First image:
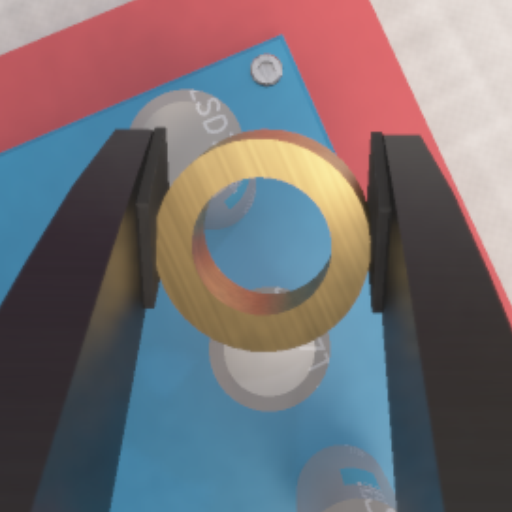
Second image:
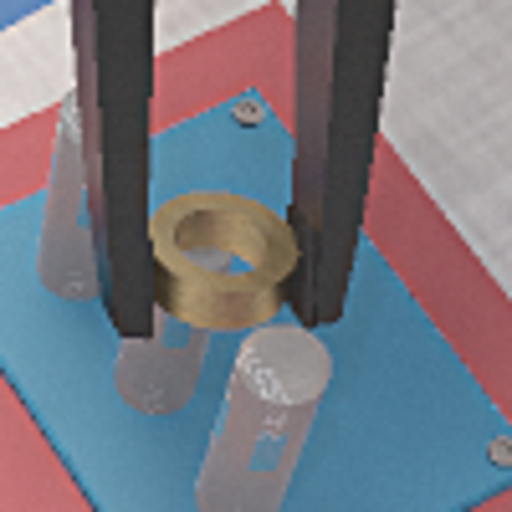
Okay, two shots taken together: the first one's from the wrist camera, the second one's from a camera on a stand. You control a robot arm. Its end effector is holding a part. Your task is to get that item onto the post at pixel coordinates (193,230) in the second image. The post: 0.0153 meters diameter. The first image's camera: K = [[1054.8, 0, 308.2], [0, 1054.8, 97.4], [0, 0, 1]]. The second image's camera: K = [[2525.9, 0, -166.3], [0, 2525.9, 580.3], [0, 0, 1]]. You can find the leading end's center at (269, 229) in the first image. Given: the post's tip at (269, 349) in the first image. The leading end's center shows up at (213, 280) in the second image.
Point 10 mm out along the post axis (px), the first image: (267, 353)
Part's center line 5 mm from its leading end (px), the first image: (264, 239)
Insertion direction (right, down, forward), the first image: [-0.02, 0.19, 0.98]
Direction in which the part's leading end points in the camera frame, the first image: [0.07, -0.10, 0.99]
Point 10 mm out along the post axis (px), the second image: (202, 197)
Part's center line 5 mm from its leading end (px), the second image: (218, 256)
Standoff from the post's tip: 7 mm
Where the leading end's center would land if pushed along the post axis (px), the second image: (206, 304)
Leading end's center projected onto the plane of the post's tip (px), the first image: (270, 233)
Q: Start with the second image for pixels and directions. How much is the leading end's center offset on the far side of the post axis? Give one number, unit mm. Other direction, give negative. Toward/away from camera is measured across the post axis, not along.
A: -13
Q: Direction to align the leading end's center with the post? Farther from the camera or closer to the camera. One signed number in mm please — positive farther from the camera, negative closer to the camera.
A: +13
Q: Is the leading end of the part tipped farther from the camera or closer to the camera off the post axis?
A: Closer
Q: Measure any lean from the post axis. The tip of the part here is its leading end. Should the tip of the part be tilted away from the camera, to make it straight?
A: Yes
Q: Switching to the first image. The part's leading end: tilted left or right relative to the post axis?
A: Right
